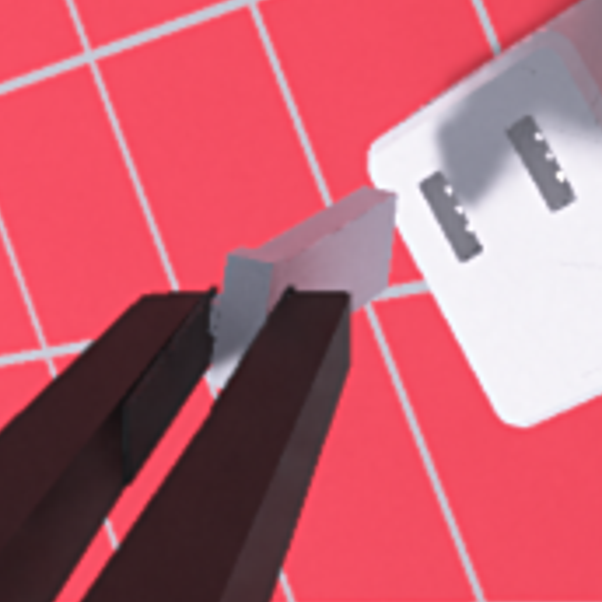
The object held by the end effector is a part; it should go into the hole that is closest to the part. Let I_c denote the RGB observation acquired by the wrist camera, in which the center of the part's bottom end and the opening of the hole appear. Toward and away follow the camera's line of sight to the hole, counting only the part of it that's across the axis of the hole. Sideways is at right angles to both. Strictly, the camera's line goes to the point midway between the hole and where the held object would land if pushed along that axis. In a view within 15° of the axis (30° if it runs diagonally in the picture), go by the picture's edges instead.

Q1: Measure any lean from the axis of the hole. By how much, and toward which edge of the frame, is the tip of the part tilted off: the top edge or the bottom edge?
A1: 4° toward the bottom edge
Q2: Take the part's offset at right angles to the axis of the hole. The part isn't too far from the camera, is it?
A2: Yes, it is.
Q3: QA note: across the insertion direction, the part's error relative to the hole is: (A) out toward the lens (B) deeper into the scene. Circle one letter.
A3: B
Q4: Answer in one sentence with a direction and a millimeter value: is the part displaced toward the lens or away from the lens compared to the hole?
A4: It is displaced 1.1 mm away from the lens.
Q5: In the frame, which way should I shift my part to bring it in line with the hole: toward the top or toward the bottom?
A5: bottom
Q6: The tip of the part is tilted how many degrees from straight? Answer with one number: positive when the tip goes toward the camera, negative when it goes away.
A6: -22°
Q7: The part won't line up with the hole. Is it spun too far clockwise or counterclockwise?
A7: It's spun 36° too far clockwise.
